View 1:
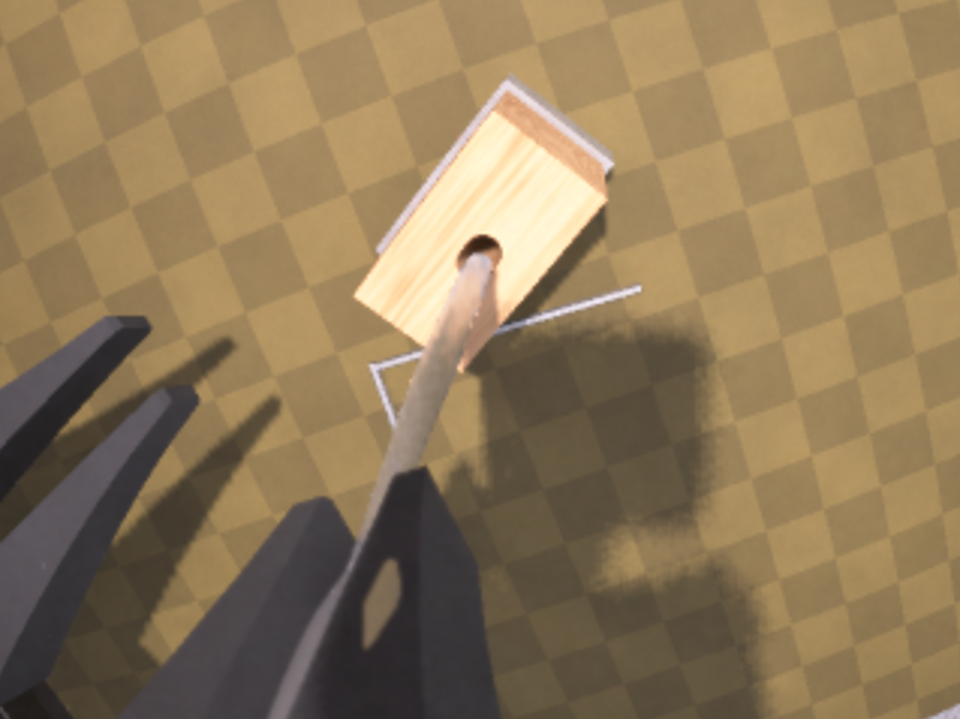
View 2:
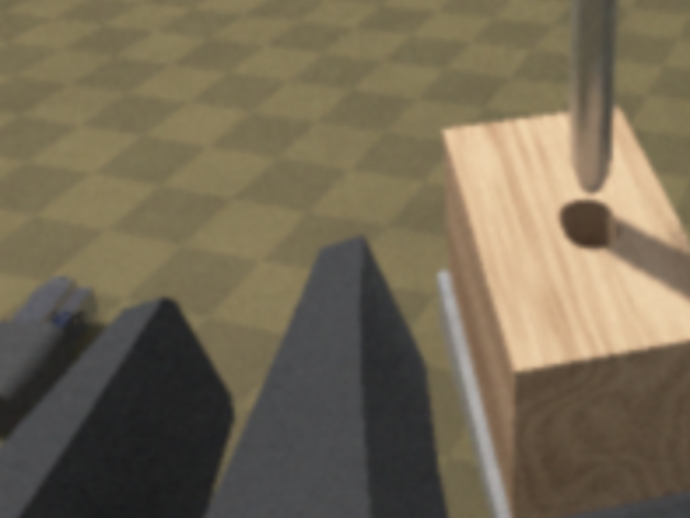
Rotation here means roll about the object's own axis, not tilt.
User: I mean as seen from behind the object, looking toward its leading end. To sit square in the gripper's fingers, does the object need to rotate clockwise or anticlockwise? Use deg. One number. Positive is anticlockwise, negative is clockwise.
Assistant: -31
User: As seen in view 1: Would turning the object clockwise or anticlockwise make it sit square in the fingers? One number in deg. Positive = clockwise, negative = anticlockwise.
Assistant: +31
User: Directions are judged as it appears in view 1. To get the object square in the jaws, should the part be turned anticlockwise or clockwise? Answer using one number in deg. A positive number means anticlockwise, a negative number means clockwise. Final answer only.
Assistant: -31
